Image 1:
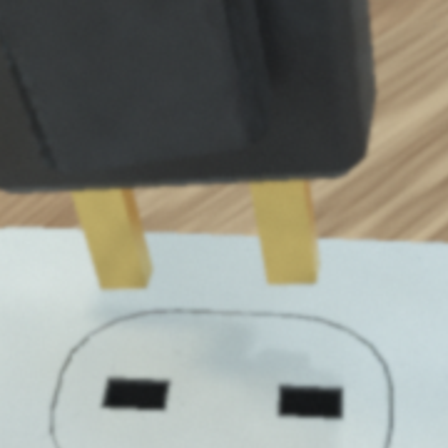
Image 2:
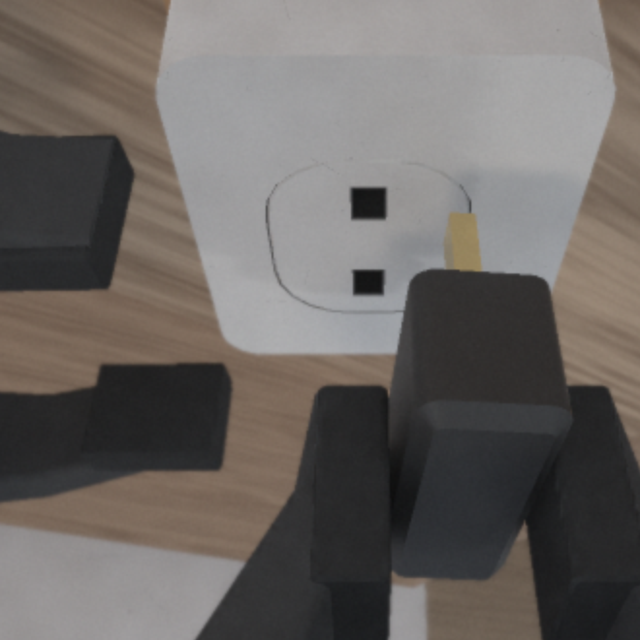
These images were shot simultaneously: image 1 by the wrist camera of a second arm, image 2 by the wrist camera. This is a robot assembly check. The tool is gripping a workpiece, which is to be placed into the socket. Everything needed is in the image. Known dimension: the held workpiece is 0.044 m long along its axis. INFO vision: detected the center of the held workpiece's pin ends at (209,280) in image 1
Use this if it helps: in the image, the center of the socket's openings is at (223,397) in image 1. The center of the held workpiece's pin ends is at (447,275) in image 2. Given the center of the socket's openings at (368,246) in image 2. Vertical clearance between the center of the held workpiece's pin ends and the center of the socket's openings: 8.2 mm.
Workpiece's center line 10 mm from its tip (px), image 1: (195,214)
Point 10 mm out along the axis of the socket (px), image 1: (221,336)
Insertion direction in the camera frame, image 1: [0.01, 0.67, 0.74]
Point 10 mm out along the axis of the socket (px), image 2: (368,293)
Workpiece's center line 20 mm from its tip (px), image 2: (455,371)
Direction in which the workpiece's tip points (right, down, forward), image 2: [0.00, -0.79, 0.62]
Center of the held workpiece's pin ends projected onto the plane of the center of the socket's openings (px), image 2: (445,236)
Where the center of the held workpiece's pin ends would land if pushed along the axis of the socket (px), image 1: (211,329)

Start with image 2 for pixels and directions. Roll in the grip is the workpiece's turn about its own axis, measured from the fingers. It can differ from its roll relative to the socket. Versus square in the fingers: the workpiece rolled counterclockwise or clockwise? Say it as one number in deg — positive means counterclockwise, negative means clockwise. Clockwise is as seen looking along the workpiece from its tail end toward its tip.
-5

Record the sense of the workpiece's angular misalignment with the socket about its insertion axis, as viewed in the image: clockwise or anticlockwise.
clockwise

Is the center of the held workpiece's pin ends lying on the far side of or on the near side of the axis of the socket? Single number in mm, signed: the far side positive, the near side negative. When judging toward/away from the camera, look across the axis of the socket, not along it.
-1.9

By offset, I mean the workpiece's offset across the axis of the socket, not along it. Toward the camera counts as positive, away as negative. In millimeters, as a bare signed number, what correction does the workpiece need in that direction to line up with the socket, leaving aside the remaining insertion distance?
-1.9

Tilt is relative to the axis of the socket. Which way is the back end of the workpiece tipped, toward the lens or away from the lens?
Toward the lens
